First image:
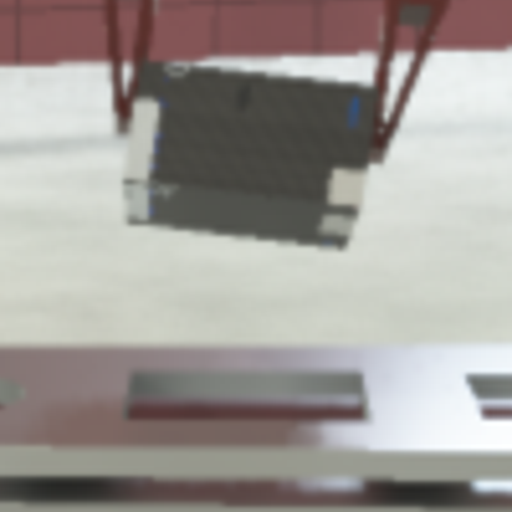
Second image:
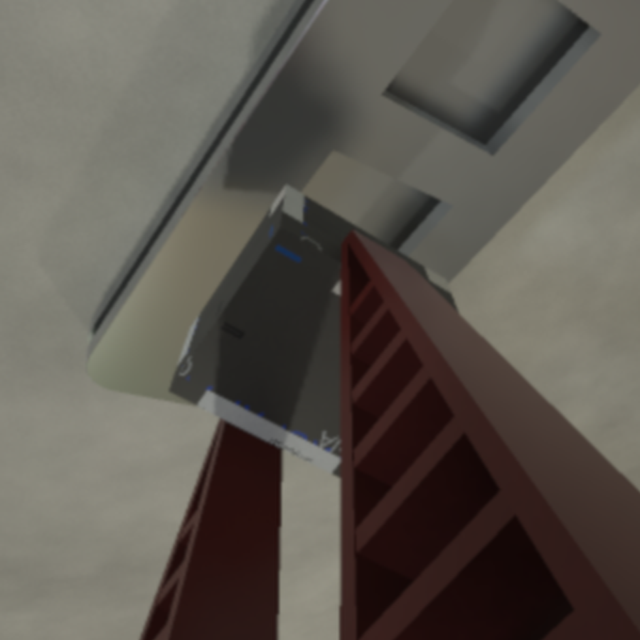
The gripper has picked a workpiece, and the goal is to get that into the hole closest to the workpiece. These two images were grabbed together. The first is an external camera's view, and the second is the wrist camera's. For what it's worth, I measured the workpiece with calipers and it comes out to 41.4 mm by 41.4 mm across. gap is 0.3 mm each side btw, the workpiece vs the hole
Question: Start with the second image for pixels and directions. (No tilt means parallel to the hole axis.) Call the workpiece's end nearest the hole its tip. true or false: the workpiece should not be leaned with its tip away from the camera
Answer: true
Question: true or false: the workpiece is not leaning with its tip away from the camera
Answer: false
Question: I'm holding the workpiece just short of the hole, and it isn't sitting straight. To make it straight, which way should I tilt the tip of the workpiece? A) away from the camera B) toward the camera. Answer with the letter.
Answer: B
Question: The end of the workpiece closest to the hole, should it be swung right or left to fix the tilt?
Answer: It should be swung left.
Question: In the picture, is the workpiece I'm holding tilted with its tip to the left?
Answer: No
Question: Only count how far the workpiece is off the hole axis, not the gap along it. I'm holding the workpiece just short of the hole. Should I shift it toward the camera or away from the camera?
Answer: I should shift it away from the camera.
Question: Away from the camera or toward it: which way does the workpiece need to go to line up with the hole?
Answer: away
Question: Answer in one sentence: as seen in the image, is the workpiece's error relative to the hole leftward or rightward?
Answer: Its error is leftward.
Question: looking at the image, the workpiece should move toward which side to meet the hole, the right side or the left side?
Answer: the right side
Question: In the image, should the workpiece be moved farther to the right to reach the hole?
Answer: Yes
